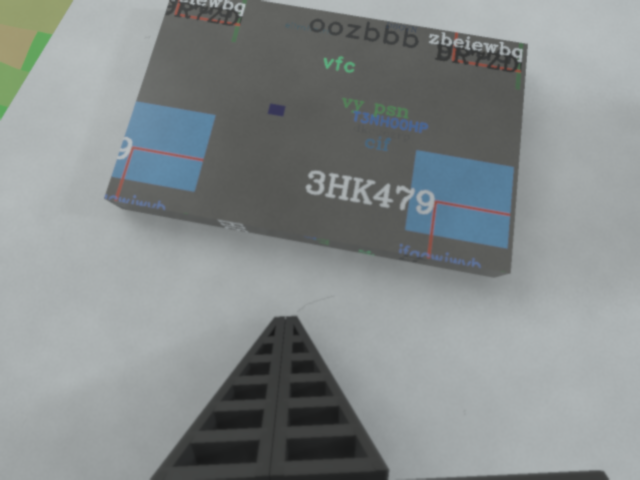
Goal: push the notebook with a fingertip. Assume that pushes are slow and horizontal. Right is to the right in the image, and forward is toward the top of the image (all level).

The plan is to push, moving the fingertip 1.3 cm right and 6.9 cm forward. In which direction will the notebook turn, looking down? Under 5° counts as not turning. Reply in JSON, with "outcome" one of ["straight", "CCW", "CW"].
{"outcome": "straight"}

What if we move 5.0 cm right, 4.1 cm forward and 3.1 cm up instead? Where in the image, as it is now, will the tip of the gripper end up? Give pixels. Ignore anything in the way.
(467, 169)

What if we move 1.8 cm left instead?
(232, 326)

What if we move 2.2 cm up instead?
(280, 327)

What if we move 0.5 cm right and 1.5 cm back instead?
(301, 376)
